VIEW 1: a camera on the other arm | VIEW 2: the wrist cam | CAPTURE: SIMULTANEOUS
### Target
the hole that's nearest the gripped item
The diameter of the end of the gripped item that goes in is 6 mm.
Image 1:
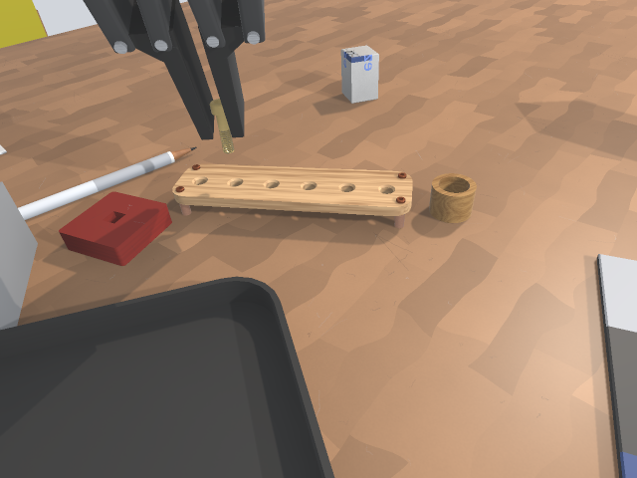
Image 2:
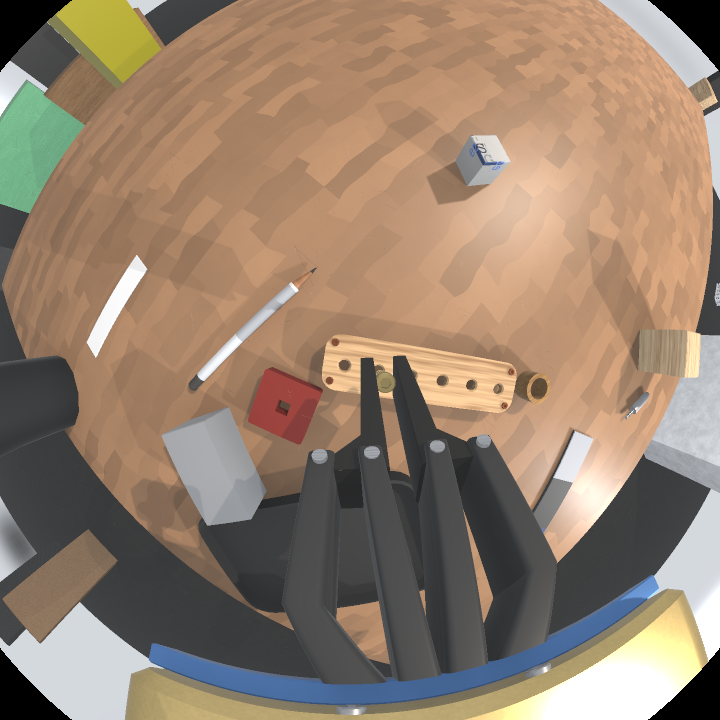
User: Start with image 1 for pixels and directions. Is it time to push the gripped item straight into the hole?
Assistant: Yes. It's lined up and straight, so slide it straight in.
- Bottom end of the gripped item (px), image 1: (228, 151)
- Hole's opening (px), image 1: (235, 182)
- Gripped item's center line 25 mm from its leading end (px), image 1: (219, 105)
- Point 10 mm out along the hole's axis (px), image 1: (231, 166)
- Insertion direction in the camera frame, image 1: [0.06, 0.78, 0.63]
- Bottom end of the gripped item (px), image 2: (380, 375)
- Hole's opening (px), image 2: (377, 371)
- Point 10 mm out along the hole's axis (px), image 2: (379, 373)
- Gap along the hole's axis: 19.1 mm
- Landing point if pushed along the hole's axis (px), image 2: (377, 371)
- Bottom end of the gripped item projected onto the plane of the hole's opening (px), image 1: (235, 182)
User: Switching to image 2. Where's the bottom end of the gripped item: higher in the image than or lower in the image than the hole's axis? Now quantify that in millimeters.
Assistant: 0.0 mm
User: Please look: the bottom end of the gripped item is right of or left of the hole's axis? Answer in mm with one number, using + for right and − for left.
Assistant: 0.0
